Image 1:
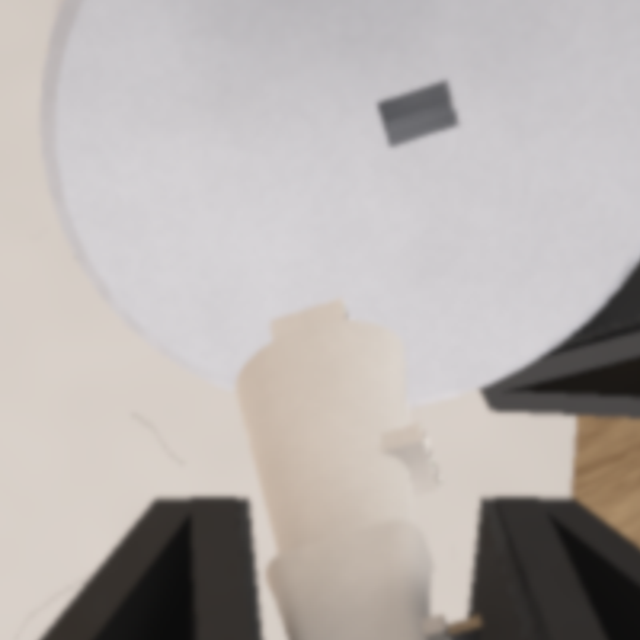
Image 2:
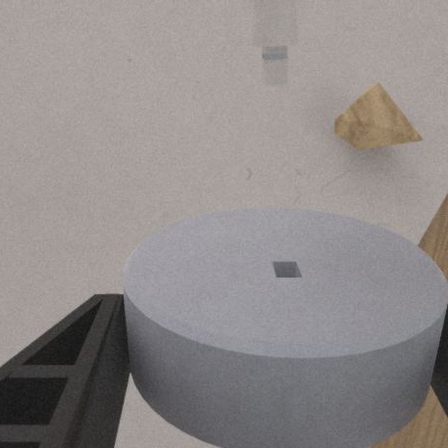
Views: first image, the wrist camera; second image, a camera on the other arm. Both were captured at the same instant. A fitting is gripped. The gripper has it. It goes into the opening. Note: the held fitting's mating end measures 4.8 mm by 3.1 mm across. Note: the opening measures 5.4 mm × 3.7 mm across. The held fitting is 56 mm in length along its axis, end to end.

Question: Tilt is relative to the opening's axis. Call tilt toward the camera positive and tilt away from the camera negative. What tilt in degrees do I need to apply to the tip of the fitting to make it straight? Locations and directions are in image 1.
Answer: -3°

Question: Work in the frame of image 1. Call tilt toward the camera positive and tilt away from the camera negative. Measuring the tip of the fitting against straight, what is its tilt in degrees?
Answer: +3°

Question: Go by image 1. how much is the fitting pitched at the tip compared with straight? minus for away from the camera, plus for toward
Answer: +3°

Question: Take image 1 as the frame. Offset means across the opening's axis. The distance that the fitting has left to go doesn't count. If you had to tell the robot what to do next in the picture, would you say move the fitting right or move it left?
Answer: I'd say move it right.

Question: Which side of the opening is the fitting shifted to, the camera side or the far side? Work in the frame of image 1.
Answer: The far side, 2 mm.
